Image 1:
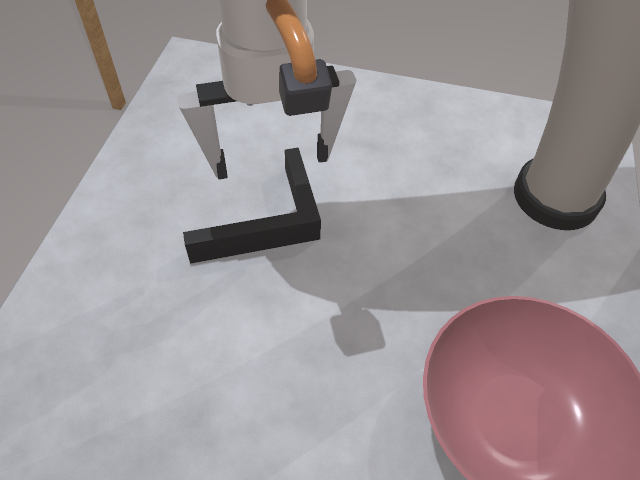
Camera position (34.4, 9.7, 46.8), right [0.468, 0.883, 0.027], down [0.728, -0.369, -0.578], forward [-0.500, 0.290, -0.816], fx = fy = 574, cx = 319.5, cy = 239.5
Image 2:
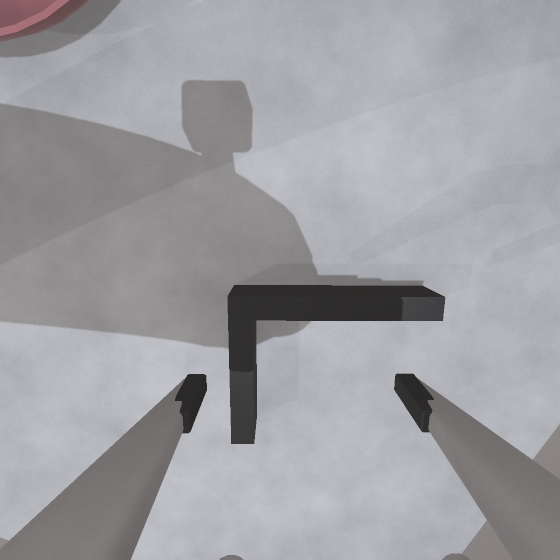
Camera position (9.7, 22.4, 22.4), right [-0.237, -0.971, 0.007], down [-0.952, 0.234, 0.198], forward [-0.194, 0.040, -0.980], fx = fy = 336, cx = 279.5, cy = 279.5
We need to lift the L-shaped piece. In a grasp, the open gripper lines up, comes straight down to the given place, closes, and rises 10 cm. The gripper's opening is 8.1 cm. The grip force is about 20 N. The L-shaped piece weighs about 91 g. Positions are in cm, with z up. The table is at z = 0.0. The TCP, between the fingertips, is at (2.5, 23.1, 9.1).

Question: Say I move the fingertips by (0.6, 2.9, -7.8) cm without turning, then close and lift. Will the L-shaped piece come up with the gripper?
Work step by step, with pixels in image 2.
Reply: Open fingertips: (185, 325) and (308, 324)
Their height above the table: 1.3 cm
Way in: clear.
The fingers overlap it by 1.9 cm from their tips.
Width at the pads: 1.4 cm
Once gripped, the pads press on it head-on.
Weight: about 91 g
Center of mass: (296, 330), 3.4 cm horizontally from the middle of where it's gripped
The pads can hold that.
Answer: Yes.
